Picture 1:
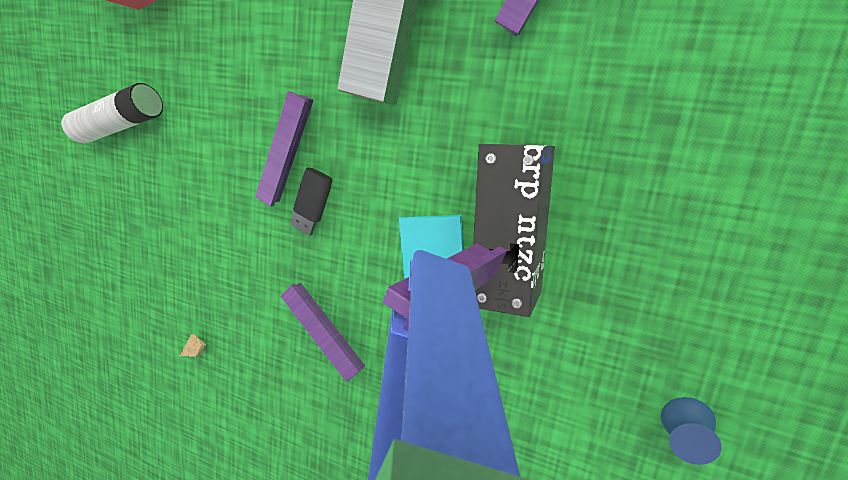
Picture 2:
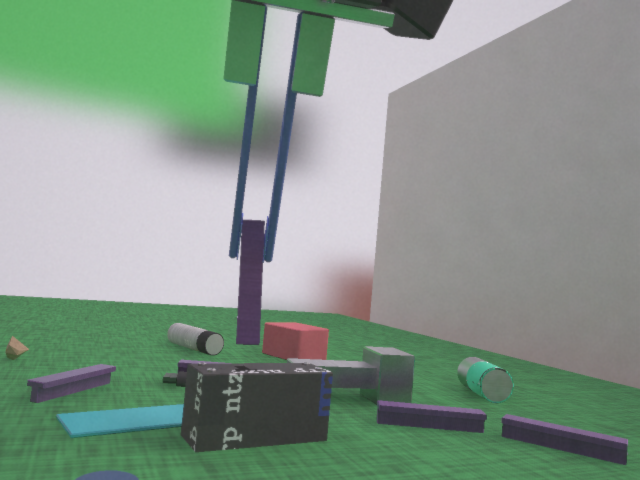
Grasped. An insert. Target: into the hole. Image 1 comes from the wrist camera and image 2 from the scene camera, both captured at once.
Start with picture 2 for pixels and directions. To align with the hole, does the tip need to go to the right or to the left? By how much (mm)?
left, 1.1 mm
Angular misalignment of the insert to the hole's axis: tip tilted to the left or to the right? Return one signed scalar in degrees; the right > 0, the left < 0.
2.8
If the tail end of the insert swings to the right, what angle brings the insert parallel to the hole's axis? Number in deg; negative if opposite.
2.8
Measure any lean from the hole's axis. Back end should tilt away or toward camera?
toward
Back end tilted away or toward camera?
away
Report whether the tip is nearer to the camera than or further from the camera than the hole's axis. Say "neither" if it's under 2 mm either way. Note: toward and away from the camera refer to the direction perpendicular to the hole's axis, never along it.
further
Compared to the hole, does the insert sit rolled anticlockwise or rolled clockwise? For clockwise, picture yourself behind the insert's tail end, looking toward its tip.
clockwise
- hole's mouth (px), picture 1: (503, 257)
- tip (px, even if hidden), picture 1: (488, 255)
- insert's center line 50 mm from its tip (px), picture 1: (424, 292)
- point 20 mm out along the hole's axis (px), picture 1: (491, 269)
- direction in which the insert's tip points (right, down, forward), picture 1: [0.49, -0.18, 0.85]
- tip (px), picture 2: (247, 344)
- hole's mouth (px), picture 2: (243, 368)
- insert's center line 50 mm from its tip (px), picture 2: (251, 246)
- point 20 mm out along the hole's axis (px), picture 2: (246, 327)
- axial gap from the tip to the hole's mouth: 11.1 mm
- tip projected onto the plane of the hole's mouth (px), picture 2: (245, 366)
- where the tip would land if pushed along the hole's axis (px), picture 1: (495, 249)
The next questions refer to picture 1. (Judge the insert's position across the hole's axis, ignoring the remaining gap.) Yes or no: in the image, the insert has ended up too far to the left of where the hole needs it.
Yes
